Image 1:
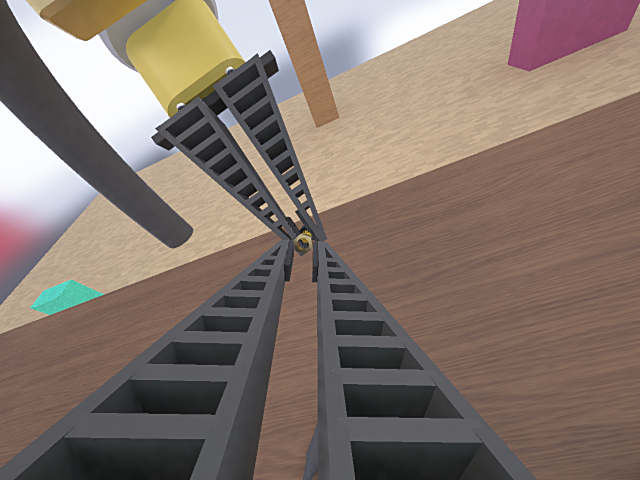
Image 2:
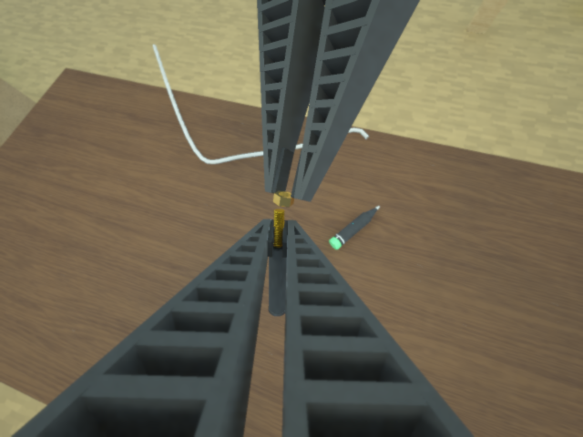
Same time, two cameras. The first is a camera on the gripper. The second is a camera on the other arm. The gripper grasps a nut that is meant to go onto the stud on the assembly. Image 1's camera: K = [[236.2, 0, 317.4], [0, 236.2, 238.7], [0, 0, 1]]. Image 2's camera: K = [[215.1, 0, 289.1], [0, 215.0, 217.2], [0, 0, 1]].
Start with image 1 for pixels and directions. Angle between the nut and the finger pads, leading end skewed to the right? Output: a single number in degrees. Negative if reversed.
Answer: 8

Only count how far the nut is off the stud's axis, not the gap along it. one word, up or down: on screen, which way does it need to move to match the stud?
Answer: up

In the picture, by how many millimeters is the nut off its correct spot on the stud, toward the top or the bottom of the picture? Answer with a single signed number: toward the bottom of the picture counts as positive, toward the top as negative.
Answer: +2.3 mm

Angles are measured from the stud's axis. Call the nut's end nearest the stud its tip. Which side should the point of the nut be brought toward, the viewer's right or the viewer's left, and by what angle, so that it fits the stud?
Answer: The viewer's left, 8°

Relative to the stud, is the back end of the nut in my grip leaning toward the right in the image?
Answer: No

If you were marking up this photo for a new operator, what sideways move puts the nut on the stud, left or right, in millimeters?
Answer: Right, 0.9 mm

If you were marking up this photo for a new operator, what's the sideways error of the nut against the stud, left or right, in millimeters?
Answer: Left, 0.9 mm
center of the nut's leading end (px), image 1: (304, 242)
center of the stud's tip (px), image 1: (306, 237)
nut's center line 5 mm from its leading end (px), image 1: (303, 244)
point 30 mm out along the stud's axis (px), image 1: (304, 245)
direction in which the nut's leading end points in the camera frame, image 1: [0.12, -0.11, 0.99]
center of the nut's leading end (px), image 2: (283, 203)
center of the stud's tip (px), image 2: (279, 210)
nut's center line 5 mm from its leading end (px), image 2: (284, 194)
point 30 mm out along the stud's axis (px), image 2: (280, 151)
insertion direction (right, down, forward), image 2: [-0.03, 0.94, 0.35]
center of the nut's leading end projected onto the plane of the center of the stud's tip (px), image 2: (283, 209)
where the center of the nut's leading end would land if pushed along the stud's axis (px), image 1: (304, 242)
